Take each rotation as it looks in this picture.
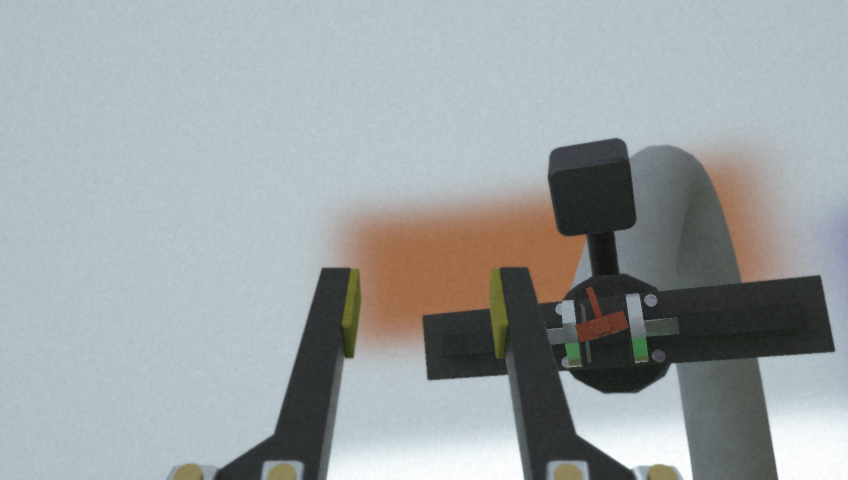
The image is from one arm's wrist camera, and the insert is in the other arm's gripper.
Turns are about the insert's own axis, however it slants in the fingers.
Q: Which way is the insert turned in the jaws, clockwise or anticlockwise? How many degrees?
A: anticlockwise, 12 degrees
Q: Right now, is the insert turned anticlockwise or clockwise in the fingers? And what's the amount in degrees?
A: anticlockwise, 12 degrees
